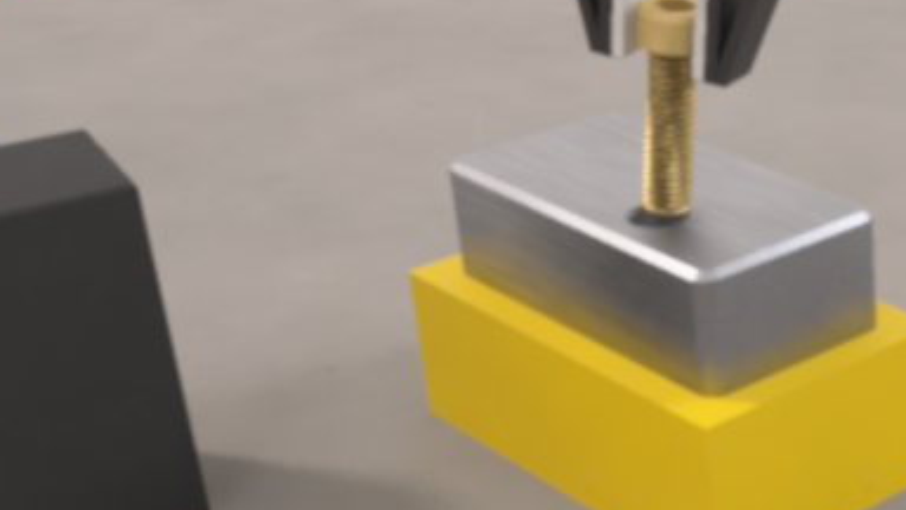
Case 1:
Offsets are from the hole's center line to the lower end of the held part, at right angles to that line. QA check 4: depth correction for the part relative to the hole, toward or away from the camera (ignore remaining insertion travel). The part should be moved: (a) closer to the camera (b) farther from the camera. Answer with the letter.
a
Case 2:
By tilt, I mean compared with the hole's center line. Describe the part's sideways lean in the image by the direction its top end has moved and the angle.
Right, 7°
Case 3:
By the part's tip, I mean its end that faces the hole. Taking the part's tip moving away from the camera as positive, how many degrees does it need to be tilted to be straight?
-3°
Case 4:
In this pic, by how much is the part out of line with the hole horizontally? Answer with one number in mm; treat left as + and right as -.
-2 mm
